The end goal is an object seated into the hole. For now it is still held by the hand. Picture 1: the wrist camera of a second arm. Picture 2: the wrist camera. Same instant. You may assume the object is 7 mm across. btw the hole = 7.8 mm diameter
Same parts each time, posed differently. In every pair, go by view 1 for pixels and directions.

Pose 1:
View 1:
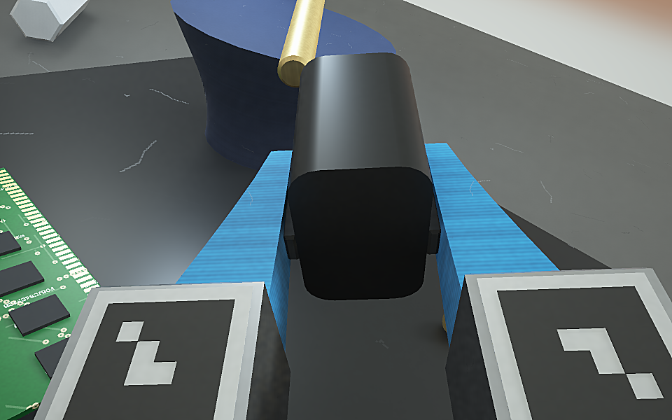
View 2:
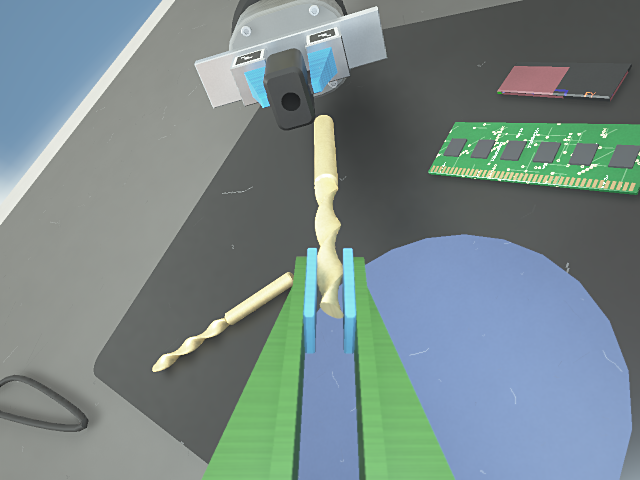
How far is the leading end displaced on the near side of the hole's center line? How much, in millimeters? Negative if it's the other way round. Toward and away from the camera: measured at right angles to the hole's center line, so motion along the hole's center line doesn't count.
-4.5
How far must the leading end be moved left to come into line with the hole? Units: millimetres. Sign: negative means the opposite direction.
-11.2
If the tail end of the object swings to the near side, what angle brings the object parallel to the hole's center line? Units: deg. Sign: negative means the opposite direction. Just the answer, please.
2
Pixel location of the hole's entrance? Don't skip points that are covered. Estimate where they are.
[354, 121]
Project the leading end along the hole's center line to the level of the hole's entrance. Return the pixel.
[285, 139]

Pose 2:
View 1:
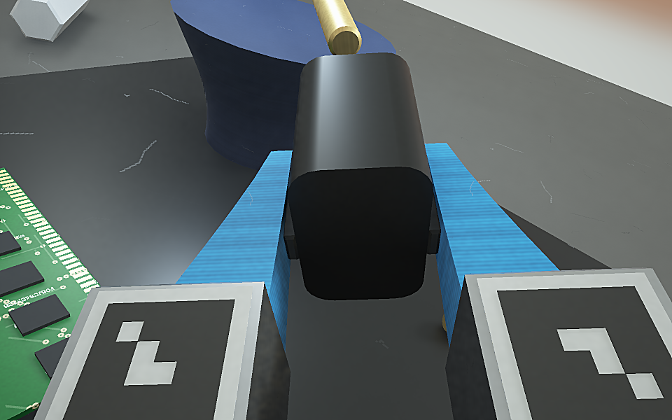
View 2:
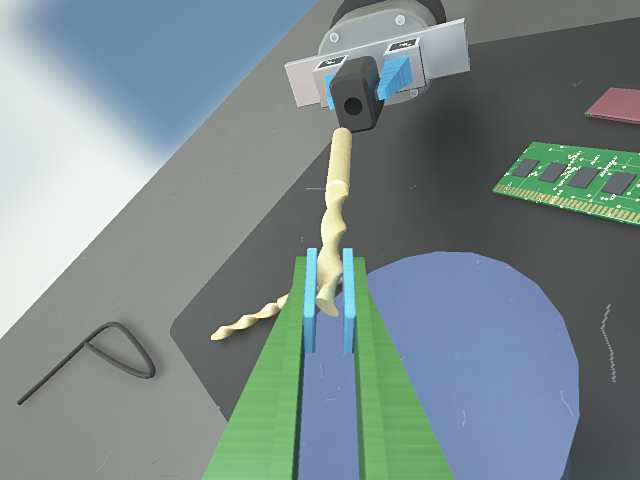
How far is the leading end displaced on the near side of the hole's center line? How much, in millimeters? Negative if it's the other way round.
-0.9
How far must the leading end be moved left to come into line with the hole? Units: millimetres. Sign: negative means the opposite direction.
-1.2
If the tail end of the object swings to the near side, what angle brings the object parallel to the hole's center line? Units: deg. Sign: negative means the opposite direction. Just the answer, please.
3
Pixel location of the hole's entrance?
[354, 121]
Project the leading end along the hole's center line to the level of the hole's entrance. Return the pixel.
[347, 125]

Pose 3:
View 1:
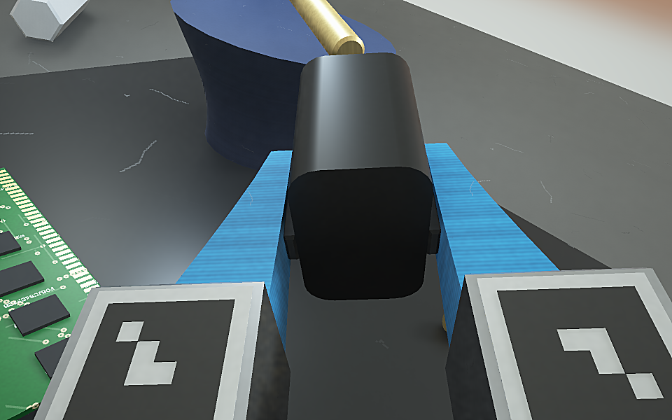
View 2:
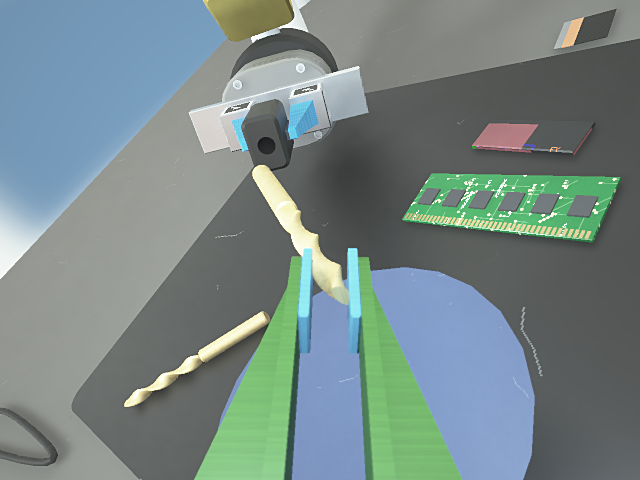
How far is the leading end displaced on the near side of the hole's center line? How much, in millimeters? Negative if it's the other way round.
-2.1
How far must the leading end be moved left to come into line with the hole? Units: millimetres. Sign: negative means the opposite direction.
-0.4
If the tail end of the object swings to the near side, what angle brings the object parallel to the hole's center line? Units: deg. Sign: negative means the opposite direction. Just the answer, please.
1
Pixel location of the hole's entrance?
[354, 121]
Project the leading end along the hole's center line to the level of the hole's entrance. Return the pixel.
[352, 131]

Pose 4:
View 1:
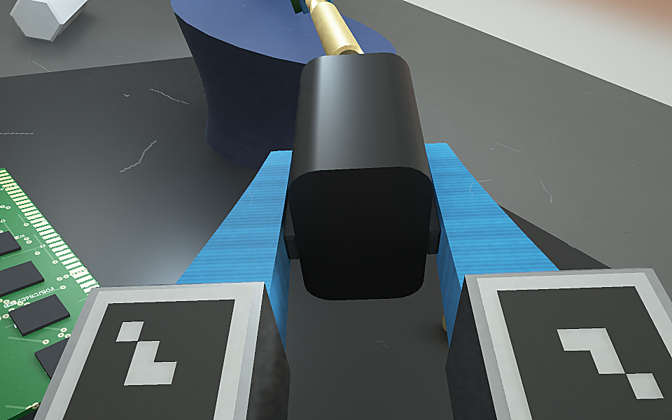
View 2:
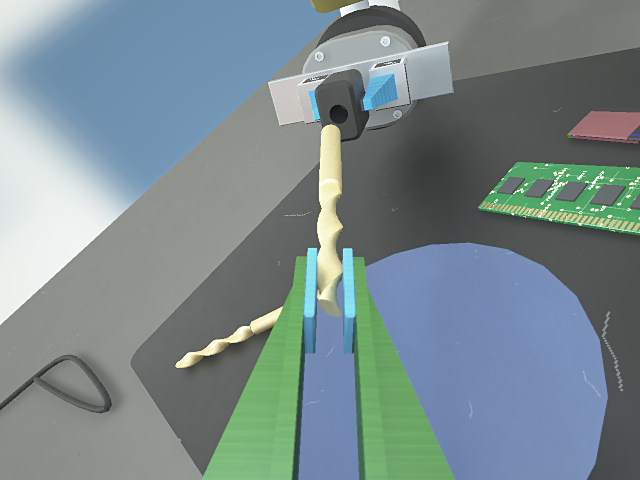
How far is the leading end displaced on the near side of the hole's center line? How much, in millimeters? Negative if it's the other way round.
-1.6
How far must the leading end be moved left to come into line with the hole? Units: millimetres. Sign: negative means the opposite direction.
-0.7
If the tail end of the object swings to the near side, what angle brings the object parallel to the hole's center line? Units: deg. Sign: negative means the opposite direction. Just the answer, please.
10
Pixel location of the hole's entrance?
[354, 121]
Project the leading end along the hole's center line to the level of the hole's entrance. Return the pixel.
[350, 129]
